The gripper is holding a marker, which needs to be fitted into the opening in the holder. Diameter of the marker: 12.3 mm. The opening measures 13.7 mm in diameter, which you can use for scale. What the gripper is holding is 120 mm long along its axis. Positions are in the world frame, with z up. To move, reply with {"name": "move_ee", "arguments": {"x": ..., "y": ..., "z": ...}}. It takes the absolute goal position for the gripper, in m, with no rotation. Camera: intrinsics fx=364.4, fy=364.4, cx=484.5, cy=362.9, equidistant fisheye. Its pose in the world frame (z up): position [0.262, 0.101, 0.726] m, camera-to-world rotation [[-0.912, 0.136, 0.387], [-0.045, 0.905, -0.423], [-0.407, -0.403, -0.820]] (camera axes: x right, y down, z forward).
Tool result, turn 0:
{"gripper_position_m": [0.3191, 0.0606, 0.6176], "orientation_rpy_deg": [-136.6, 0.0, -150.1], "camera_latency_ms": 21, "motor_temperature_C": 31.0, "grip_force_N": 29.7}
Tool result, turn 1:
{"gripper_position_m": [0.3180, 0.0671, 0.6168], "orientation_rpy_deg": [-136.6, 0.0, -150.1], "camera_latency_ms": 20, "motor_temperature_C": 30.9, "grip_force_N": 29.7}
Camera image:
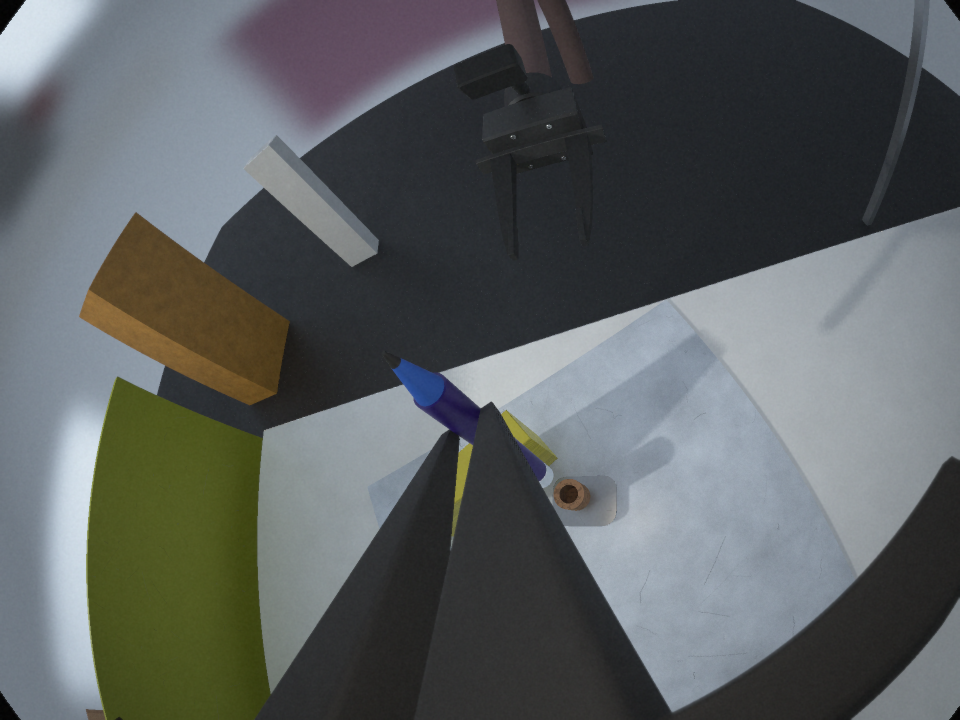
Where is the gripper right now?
[0.3180, 0.0671, 0.6168]

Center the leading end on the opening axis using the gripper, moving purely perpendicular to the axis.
{"name": "move_ee", "arguments": {"x": 0.3204, "y": 0.0700, "z": 0.6168}}

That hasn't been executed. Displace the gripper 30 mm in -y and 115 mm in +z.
{"name": "move_ee", "arguments": {"x": 0.3180, "y": 0.0371, "z": 0.7318}}

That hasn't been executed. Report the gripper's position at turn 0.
[0.3191, 0.0606, 0.6176]
